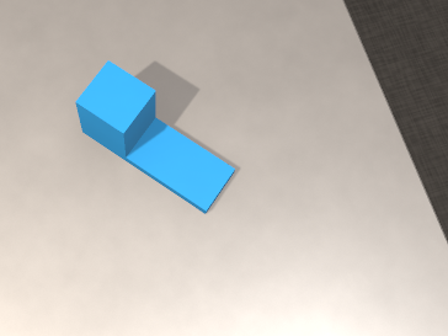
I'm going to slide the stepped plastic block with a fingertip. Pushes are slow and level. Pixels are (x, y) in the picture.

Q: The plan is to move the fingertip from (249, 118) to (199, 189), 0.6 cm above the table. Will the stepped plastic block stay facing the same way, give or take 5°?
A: No.
